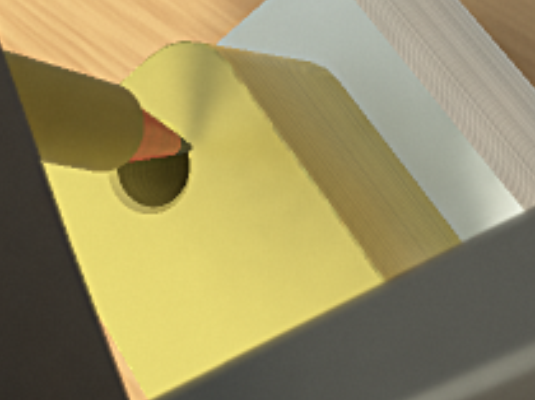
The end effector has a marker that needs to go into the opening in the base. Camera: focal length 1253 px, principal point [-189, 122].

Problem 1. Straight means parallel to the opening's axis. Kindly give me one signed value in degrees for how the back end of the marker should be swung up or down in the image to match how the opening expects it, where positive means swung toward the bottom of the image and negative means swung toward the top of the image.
+4°
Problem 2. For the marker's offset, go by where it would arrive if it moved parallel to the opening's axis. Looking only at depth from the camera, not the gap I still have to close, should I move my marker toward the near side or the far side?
Toward the far side.
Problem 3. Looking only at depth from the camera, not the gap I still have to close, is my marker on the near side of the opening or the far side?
It's on the near side.
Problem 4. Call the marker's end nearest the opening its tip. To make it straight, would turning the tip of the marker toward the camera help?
Yes
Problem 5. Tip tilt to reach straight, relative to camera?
7° toward the camera.
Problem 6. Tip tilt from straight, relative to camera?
7° away from the camera.
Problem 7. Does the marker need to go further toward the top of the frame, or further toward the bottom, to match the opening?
Further toward the bottom
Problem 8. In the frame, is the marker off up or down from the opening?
up
